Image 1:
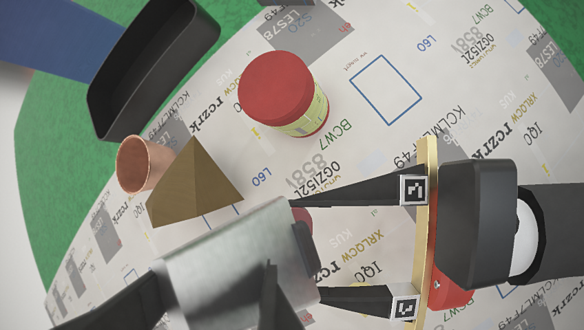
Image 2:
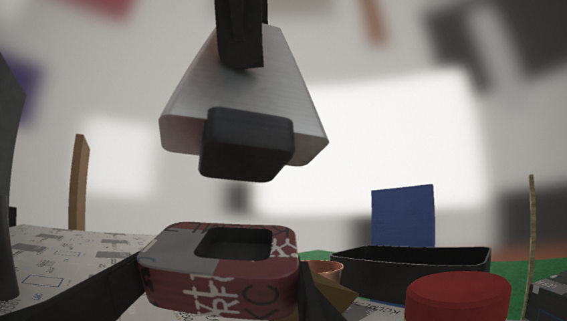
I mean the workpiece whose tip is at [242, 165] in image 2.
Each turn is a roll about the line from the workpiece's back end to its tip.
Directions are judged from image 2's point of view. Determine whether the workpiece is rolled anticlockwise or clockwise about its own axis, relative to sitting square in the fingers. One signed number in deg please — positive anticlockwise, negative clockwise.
-22
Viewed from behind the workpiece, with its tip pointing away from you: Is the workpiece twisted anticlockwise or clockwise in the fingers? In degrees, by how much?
22° anticlockwise
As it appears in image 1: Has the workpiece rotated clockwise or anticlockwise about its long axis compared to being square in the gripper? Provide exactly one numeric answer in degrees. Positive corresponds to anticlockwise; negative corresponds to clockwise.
22
